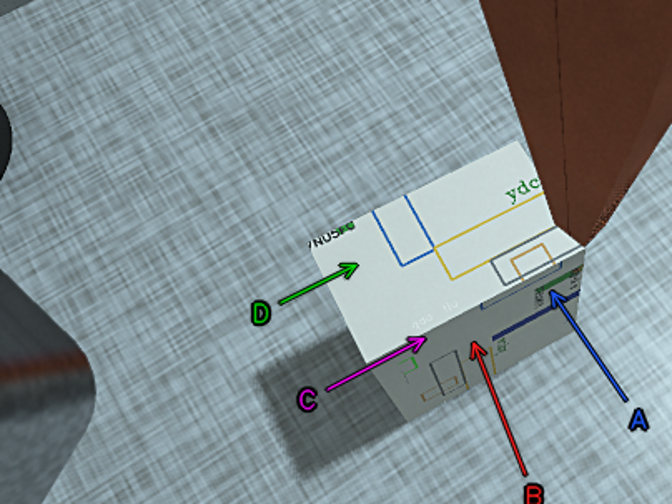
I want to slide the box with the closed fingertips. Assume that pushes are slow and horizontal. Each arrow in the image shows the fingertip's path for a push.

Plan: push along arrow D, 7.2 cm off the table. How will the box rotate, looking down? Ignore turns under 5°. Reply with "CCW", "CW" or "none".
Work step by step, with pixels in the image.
The push goes from (280, 302) to (355, 265).
In the image, it goes mostly right.
The center of mass is at (458, 292). Projected to the push's height, it's at (452, 268).
The push's line passes above the center of mass.
Pushing right, above the center of mass, turns it clockwise.
Answer: CW
